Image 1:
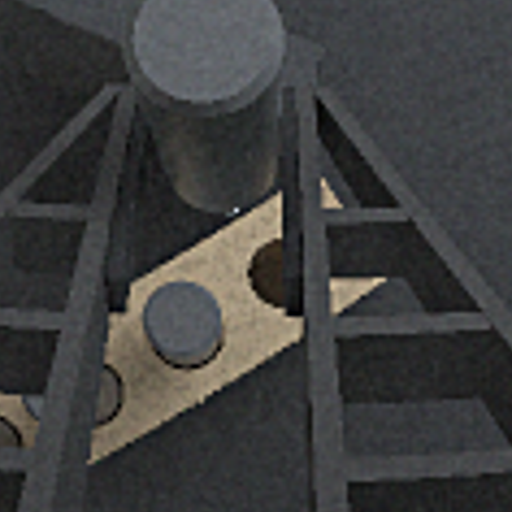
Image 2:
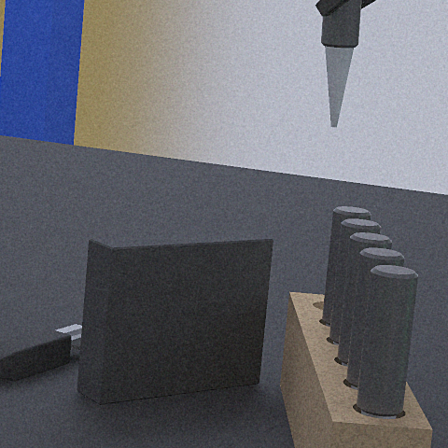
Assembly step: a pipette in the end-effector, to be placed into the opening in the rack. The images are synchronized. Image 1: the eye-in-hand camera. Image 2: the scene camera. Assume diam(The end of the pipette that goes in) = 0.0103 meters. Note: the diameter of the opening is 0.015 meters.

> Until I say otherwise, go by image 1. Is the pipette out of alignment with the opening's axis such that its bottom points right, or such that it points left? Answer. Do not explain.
Right

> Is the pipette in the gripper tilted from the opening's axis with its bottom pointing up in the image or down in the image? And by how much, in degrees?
Down, 1 deg
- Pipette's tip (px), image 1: (229, 208)
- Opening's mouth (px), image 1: (284, 273)
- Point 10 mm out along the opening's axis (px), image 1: (288, 267)
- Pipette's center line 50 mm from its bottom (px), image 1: (213, 107)
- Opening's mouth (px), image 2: (332, 306)
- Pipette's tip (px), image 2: (333, 126)
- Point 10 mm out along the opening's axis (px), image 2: (335, 280)
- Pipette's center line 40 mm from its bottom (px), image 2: (341, 14)
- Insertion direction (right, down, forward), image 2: [-0.08, 0.99, 0.14]
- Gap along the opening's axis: 67.7 mm
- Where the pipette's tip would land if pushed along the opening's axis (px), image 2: (314, 311)
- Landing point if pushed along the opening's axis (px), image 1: (223, 268)

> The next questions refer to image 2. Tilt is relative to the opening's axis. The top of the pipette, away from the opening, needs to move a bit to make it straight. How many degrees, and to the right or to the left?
2° to the right

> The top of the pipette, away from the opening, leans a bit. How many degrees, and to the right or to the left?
2° to the left
